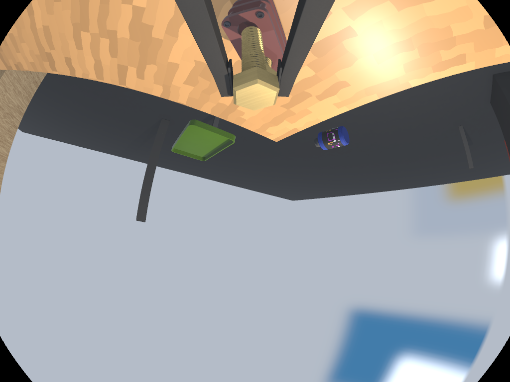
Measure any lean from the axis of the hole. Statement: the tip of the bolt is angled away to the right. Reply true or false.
false
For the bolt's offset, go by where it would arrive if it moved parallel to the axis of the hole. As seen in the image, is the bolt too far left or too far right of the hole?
Too far right
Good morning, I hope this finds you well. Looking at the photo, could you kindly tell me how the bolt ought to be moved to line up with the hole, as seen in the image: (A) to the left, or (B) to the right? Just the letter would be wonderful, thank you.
A
